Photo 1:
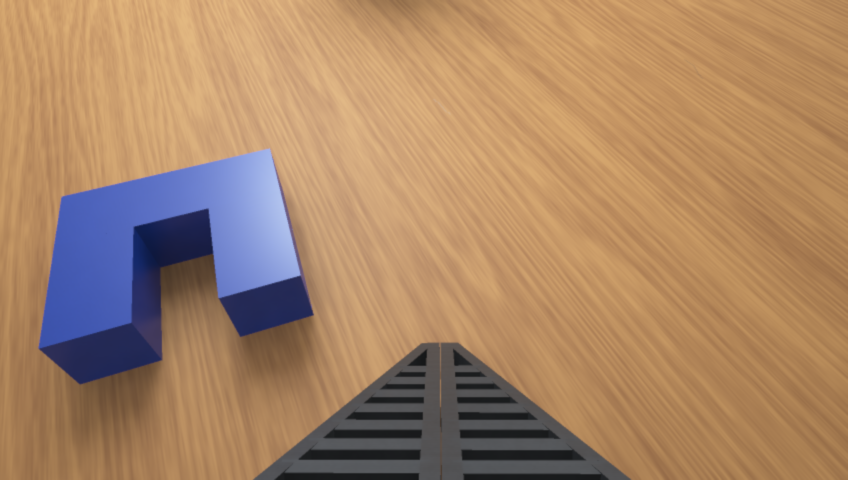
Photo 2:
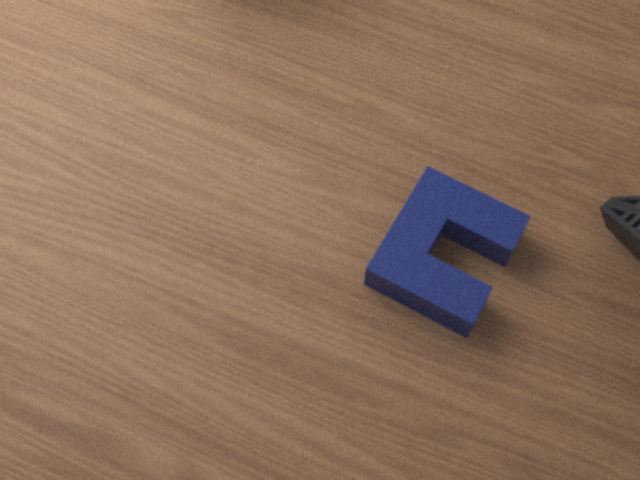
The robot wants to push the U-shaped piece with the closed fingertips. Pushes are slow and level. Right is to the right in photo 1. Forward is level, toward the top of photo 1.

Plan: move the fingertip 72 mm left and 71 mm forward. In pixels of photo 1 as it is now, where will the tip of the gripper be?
(239, 192)

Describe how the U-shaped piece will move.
It slides, and turns counterclockwise by about 30° (seen from above).

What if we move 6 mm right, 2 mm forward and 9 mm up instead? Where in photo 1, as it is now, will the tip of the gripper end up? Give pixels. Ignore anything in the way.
(463, 341)

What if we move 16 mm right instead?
(499, 365)
